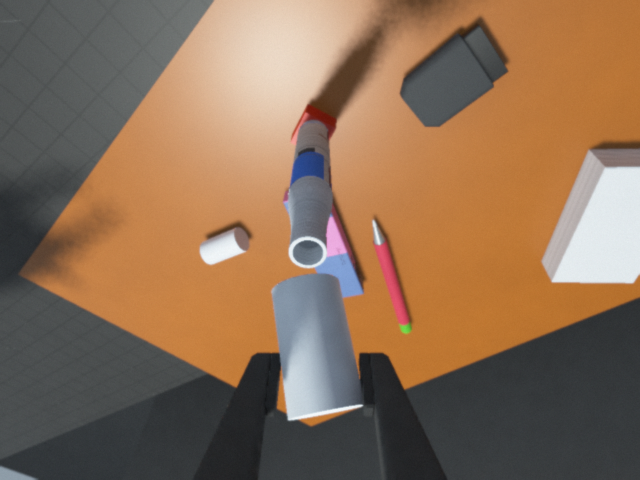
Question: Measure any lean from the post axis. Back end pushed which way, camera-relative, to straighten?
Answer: Toward the camera.
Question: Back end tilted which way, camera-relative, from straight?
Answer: Away from the camera.
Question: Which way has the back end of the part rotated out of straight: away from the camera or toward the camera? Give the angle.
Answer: Away from the camera, 31°
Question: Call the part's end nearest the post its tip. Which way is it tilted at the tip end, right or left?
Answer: left
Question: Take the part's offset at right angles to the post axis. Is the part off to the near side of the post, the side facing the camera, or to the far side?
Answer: near
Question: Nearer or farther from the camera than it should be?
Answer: nearer
